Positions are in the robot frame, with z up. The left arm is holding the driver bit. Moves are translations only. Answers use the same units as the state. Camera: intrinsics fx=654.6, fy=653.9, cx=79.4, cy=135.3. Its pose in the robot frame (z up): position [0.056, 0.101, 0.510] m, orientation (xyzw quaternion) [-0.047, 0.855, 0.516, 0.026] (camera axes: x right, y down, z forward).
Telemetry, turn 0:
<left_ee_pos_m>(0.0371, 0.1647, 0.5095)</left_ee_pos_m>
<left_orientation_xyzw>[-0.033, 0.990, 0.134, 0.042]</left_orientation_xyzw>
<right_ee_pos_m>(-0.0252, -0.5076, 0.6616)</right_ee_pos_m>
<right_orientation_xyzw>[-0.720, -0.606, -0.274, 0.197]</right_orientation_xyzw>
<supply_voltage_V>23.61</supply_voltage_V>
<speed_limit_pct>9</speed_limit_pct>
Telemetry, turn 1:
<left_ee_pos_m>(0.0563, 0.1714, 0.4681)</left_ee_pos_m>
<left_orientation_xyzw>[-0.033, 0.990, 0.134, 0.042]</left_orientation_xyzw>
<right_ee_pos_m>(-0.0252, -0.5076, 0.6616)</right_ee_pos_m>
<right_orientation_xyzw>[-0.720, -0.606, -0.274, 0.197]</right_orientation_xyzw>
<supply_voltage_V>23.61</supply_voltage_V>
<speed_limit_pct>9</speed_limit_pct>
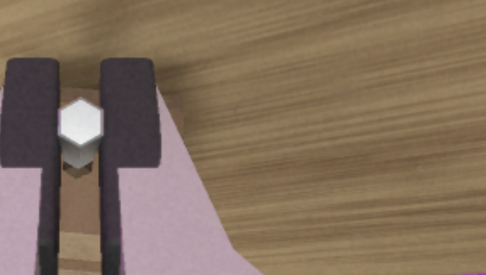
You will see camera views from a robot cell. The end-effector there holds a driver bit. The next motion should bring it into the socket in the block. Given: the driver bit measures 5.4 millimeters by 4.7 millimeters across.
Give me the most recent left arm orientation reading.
[-0.033, 0.990, 0.134, 0.042]

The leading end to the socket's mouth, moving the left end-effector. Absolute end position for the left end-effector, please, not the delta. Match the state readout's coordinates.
(0.0562, 0.1739, 0.4687)
